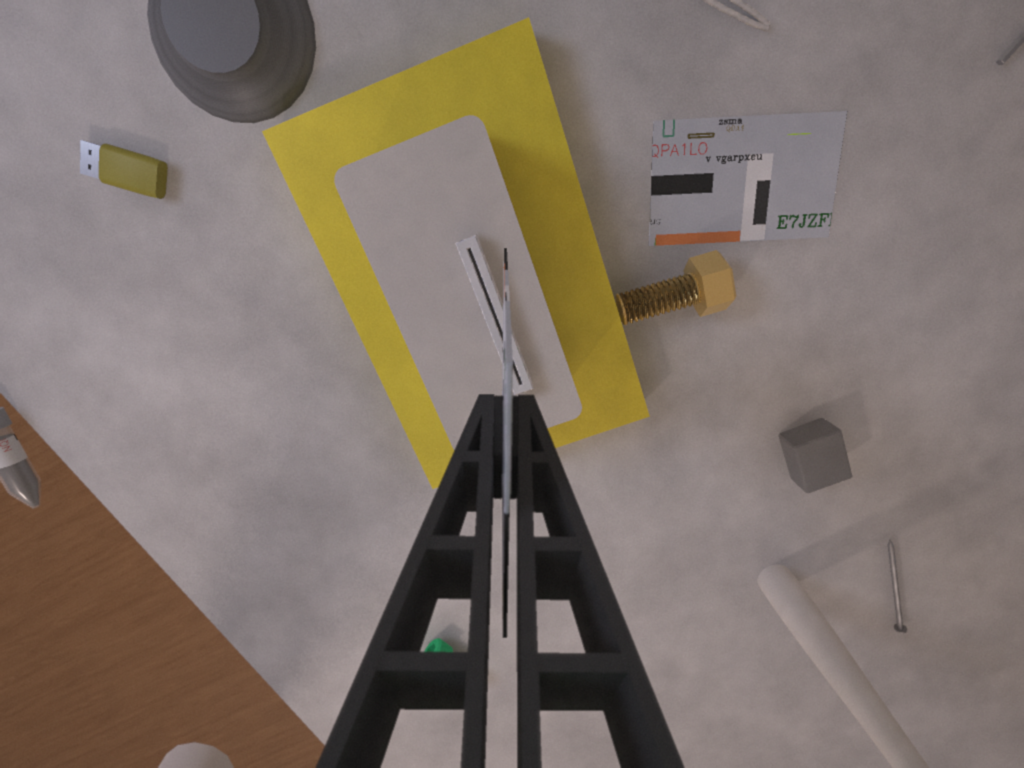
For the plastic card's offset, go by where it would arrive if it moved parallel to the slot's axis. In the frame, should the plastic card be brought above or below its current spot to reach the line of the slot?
Below
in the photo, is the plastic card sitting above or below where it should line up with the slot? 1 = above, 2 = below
1
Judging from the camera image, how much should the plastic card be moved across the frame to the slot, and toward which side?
3.1 mm toward the left
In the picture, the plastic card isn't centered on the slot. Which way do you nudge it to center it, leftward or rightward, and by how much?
Leftward, 3.1 mm
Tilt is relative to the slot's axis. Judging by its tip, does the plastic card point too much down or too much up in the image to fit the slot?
up
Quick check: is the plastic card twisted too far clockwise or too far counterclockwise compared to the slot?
clockwise
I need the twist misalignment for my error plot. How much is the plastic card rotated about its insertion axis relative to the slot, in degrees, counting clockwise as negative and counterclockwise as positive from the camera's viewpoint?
-21°
